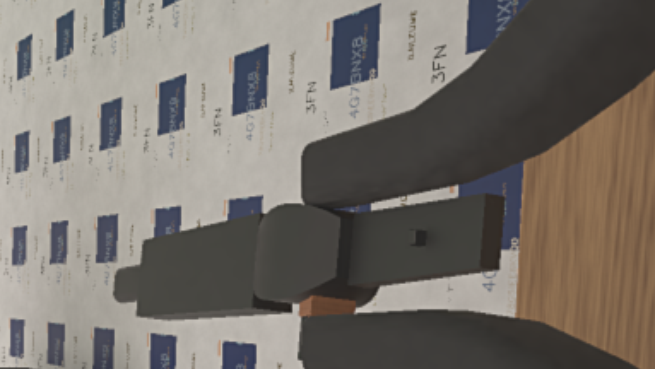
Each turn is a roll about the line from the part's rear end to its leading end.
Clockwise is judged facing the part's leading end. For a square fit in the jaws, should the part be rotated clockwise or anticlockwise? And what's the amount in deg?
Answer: 5.9° clockwise

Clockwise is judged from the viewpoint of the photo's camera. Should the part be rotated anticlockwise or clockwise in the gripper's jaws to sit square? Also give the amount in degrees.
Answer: 5.9° anticlockwise

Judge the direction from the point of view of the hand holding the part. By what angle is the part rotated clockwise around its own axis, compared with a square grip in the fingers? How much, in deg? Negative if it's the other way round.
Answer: 5.9
